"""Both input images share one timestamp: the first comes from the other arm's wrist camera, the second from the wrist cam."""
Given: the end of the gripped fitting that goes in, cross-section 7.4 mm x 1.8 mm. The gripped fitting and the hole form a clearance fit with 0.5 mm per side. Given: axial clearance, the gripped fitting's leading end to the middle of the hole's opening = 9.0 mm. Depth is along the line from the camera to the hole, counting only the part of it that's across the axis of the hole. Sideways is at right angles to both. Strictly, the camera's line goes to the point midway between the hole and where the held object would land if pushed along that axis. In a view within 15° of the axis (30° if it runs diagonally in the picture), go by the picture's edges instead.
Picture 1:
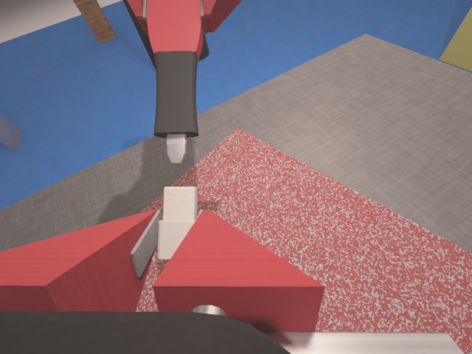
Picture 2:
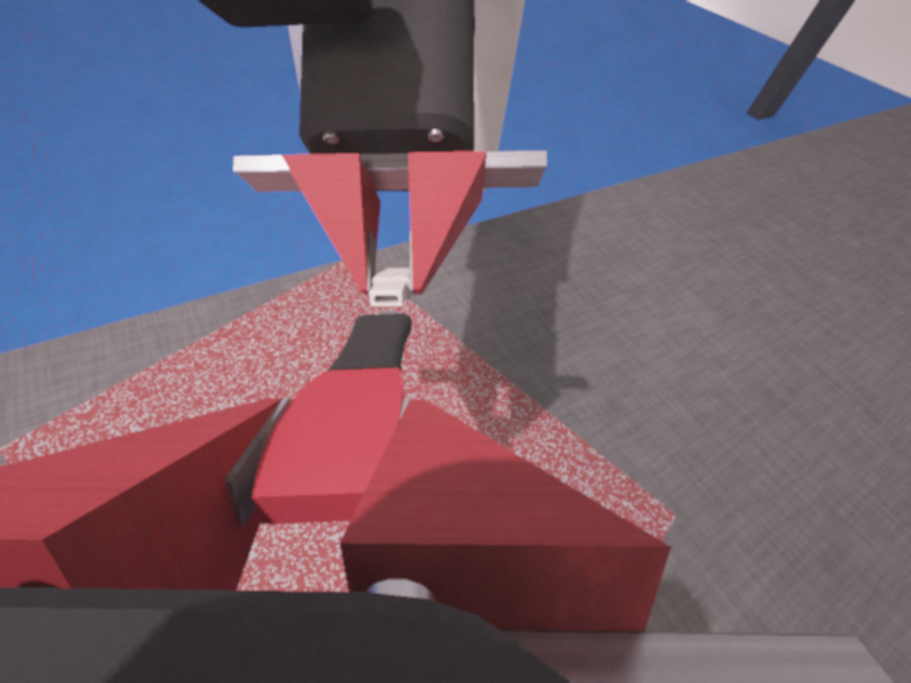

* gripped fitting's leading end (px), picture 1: (176, 163)
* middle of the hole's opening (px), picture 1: (181, 187)
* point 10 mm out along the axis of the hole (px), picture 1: (181, 160)
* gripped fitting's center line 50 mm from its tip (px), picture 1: (176, 38)
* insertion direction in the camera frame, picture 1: [0.00, 0.99, -0.11]
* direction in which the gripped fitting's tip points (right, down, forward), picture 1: [0.03, 0.99, -0.11]
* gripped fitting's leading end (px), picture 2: (388, 311)
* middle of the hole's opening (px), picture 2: (386, 299)
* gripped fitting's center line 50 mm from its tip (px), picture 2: (355, 399)
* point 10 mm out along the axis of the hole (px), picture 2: (380, 309)
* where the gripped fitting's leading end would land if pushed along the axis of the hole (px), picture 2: (393, 301)
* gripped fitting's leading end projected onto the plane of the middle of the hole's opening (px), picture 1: (175, 187)

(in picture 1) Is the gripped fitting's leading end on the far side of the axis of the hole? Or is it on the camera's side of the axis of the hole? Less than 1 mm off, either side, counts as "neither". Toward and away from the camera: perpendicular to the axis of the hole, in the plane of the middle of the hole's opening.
far side

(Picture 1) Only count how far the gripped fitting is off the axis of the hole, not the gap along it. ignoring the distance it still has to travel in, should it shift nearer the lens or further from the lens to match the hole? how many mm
nearer the lens, 1.5 mm

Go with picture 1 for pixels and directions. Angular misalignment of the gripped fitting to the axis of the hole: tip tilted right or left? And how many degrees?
right, 1°

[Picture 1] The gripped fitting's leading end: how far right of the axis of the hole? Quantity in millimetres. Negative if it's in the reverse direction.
-1.9
